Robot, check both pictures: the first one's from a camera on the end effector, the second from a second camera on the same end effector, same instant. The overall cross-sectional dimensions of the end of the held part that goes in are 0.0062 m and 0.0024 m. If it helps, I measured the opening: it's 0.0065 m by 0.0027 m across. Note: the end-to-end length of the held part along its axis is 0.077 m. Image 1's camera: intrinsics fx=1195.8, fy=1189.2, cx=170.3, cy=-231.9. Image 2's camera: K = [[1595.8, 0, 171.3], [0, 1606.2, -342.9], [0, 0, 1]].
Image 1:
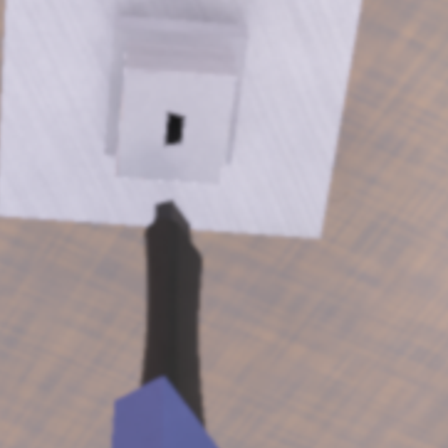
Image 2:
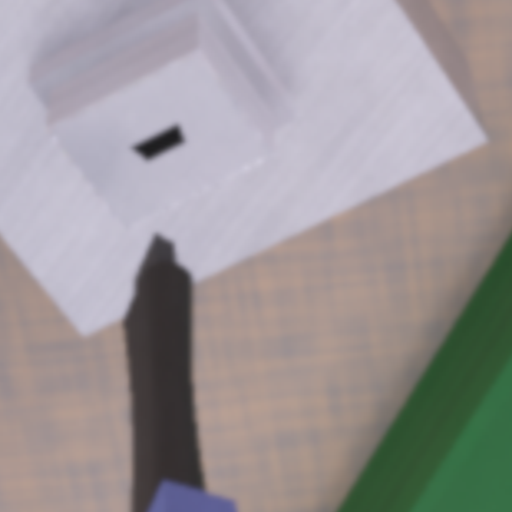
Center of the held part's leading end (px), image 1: (174, 215)
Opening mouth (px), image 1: (174, 129)
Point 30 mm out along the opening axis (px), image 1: (175, 281)
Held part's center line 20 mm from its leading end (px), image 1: (173, 322)
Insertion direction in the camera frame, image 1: [0.00, -0.37, 0.93]
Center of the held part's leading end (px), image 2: (155, 257)
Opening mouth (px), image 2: (160, 143)
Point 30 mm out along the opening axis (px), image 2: (152, 346)
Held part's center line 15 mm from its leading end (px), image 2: (160, 364)
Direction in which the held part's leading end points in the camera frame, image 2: [-0.04, -0.31, 0.95]
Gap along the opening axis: 18 mm
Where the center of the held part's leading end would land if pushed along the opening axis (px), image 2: (159, 143)
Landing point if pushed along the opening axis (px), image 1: (173, 129)
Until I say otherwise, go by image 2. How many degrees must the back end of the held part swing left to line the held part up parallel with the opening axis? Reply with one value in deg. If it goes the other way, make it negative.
3
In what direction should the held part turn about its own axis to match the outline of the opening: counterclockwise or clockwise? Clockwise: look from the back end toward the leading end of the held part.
Clockwise
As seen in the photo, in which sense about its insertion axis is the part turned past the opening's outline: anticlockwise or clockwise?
anticlockwise
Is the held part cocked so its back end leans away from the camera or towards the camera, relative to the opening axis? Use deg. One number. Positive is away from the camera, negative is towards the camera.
-3
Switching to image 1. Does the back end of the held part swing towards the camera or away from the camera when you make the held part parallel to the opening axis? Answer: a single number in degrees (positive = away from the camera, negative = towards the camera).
5
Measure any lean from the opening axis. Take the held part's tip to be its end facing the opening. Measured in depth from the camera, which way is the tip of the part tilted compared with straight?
Away from the camera
